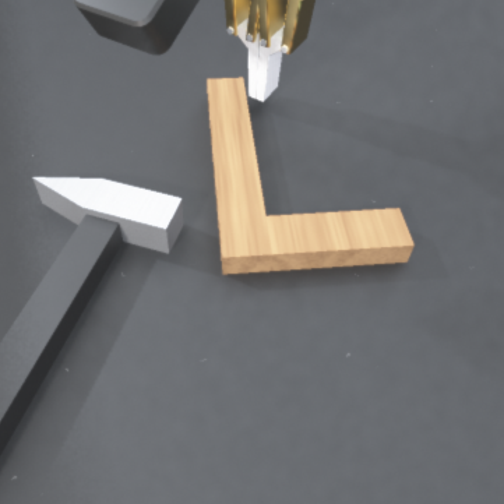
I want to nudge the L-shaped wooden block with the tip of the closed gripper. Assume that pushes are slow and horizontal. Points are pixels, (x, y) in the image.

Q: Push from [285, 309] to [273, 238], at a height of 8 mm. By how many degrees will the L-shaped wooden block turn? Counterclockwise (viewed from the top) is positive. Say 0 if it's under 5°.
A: 0
